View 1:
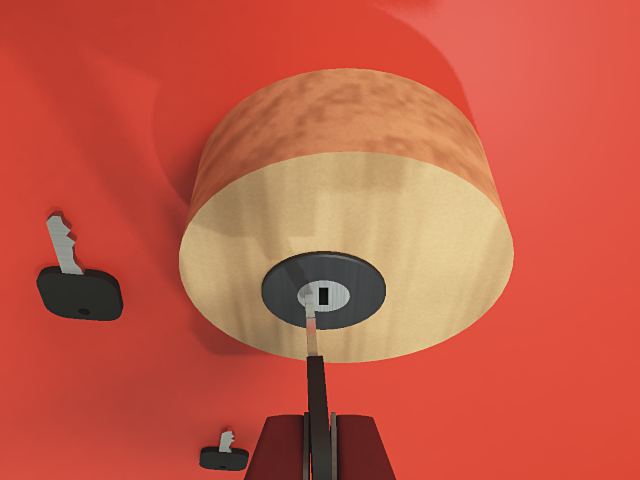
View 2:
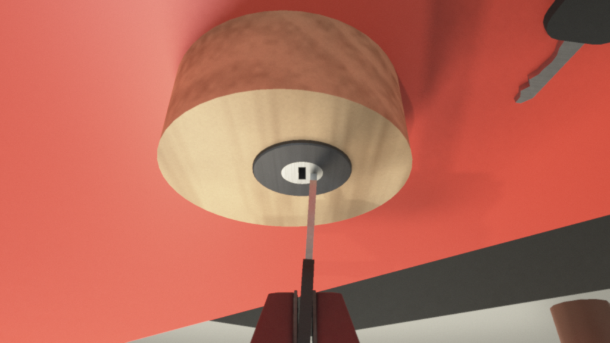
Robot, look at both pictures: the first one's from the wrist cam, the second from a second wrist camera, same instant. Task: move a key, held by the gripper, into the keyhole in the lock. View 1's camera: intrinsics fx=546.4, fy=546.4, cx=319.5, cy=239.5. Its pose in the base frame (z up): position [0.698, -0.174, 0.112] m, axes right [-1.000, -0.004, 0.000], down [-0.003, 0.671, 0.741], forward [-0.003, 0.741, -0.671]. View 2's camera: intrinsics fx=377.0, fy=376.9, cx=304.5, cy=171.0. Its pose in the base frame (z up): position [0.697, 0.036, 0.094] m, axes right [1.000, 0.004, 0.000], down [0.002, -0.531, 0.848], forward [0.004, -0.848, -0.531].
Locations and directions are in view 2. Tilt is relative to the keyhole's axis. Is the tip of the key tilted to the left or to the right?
The tip is tilted to the right.
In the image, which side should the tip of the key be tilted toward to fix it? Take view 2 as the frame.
Left
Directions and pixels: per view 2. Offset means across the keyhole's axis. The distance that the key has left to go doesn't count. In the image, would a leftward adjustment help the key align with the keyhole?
Yes
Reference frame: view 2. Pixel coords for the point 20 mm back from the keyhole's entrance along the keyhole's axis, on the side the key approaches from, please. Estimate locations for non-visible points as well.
(301, 232)
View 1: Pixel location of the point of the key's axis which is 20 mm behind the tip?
(313, 359)
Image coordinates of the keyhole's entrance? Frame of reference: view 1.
(323, 296)
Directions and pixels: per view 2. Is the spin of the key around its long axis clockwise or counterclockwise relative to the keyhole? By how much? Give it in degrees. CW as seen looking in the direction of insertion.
0°
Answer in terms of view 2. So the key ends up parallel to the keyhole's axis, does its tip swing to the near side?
no
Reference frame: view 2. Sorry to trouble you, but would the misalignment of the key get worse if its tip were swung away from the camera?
No
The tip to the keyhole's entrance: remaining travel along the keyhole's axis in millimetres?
0.4 mm
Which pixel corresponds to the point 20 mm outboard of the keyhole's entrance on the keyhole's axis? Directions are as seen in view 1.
(324, 368)
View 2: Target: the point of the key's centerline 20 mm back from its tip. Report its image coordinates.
(310, 238)
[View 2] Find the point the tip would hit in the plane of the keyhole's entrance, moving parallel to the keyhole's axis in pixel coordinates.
(313, 173)
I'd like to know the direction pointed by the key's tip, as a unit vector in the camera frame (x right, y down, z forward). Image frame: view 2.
[0.06, -0.94, 0.35]
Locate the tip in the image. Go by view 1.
(308, 297)
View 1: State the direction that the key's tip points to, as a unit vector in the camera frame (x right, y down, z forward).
[-0.06, -0.59, 0.81]
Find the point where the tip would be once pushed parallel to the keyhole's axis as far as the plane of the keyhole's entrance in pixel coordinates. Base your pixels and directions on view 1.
(309, 296)
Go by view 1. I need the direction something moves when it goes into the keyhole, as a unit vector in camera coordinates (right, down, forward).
[0.00, -0.74, 0.67]
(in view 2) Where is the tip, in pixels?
(313, 174)
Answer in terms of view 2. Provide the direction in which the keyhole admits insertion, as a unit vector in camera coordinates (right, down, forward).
[0.00, -0.85, 0.53]
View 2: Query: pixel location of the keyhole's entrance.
(302, 173)
